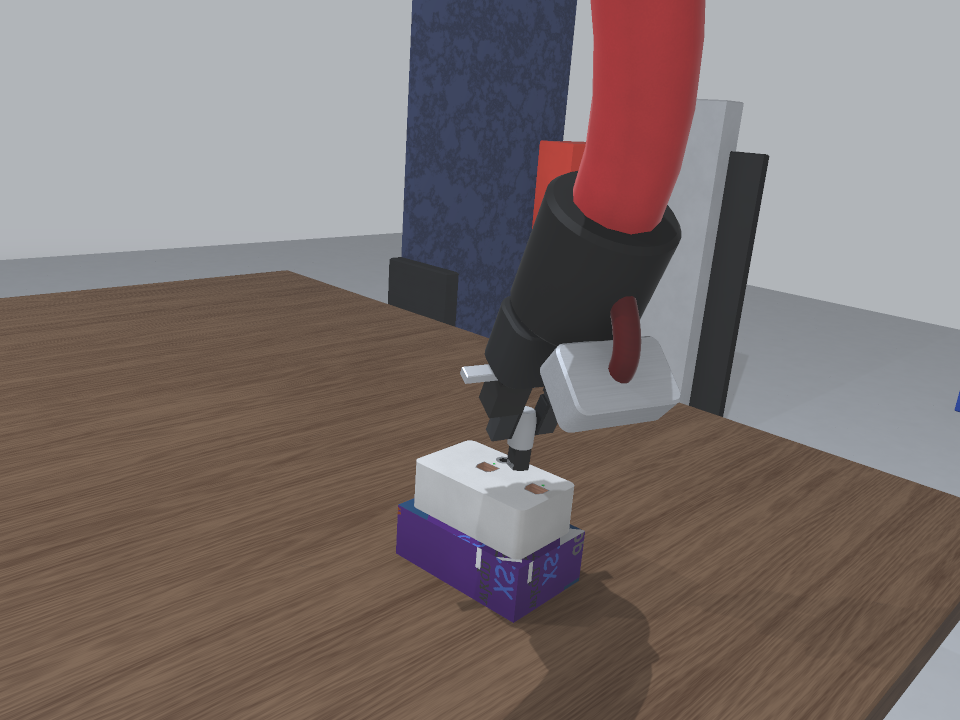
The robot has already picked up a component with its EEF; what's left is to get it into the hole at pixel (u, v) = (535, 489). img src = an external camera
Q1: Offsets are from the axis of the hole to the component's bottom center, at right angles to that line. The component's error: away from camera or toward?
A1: Toward the camera.
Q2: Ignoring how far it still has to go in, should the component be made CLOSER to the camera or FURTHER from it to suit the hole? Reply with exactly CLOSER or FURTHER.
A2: FURTHER
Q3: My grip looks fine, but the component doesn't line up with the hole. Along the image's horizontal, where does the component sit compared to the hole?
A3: To the left of it.
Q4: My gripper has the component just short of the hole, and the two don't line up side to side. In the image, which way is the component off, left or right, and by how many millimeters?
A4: Left, 13.6 mm
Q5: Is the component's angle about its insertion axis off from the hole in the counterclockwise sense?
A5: No.
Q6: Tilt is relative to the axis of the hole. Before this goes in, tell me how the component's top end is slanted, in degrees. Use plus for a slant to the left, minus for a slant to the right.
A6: -3°
